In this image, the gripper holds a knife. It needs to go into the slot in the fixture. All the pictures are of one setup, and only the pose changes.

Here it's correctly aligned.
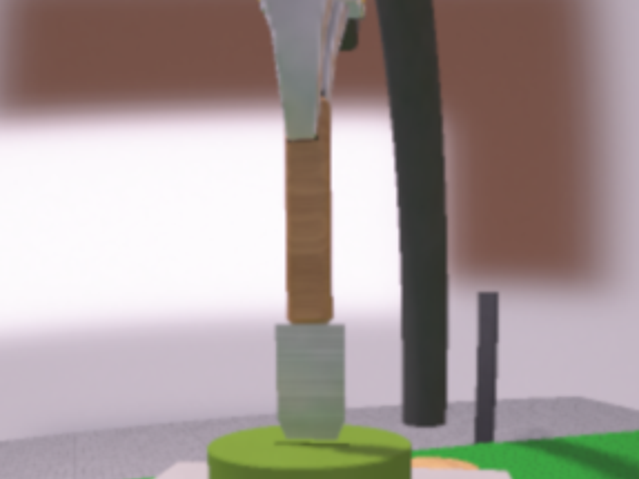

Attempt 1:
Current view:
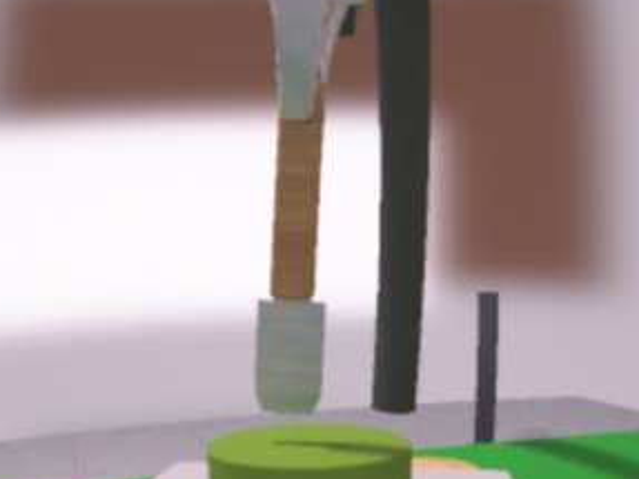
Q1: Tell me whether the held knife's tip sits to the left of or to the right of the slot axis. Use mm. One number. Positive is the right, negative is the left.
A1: -9
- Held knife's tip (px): (287, 413)
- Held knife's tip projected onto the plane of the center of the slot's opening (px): (287, 440)

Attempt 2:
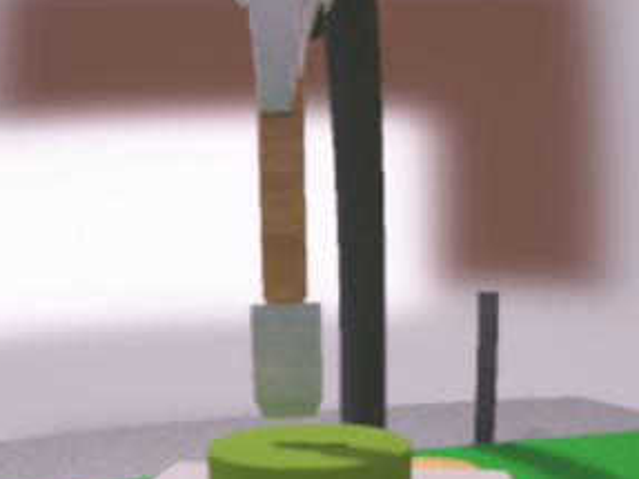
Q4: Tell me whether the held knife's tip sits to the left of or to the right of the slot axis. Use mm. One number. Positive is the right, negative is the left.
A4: -9
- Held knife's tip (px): (289, 418)
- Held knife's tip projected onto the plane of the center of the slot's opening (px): (289, 443)

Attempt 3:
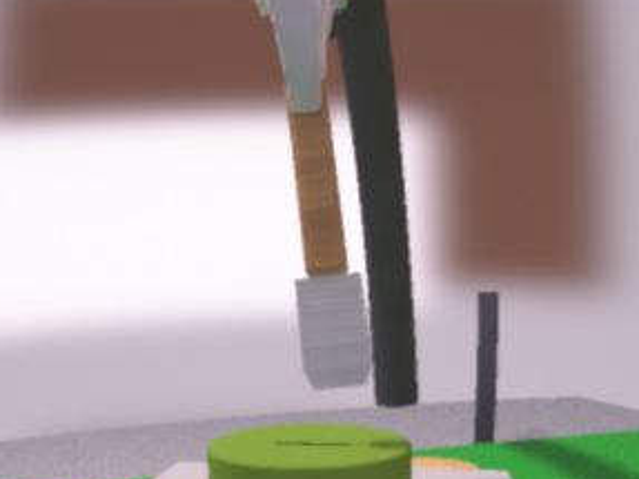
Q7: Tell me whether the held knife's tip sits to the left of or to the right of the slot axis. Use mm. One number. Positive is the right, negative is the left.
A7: 11
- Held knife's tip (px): (339, 387)
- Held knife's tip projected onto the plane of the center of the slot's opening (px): (340, 442)
